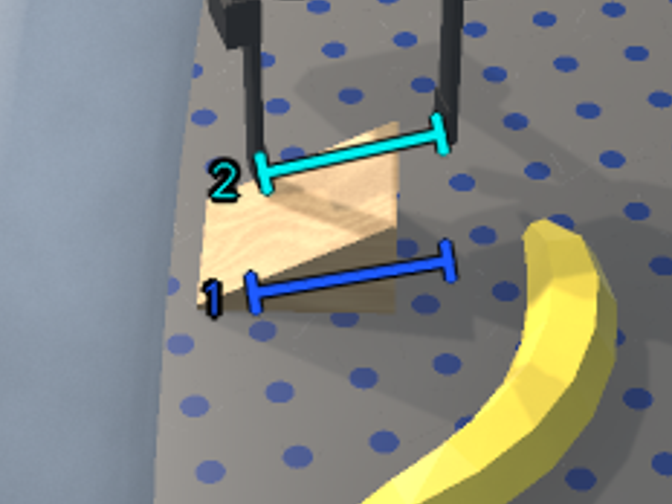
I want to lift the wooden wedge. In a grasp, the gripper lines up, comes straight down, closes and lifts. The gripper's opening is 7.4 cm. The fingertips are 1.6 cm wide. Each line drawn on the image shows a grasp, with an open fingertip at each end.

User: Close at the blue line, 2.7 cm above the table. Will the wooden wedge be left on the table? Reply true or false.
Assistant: true
